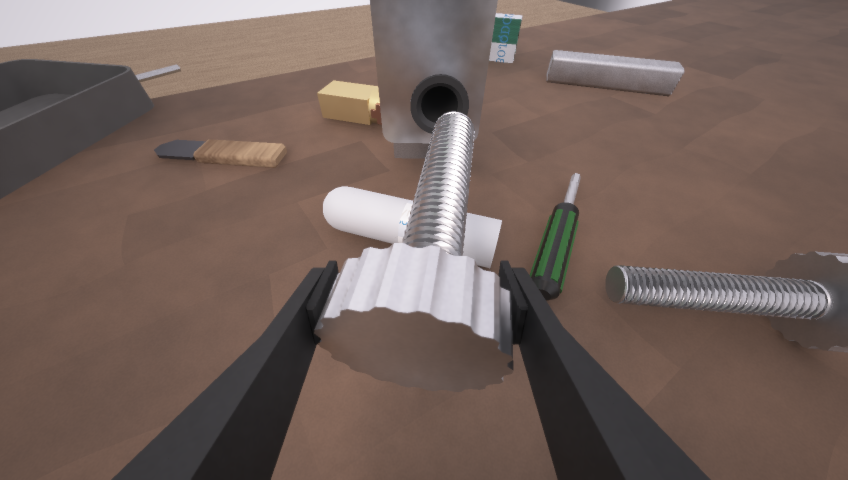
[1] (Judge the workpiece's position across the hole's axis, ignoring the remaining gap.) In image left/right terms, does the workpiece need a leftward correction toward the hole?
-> Yes
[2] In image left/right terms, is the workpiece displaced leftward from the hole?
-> No
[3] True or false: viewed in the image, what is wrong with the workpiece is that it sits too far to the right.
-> True
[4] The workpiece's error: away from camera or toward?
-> Toward the camera.
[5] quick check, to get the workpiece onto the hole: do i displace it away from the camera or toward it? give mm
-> away from the camera, 2.5 mm
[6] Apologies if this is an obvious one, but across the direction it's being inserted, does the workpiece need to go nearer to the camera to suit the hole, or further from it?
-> further
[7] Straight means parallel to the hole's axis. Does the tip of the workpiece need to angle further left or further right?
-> Further left
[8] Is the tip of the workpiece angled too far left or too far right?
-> Too far right
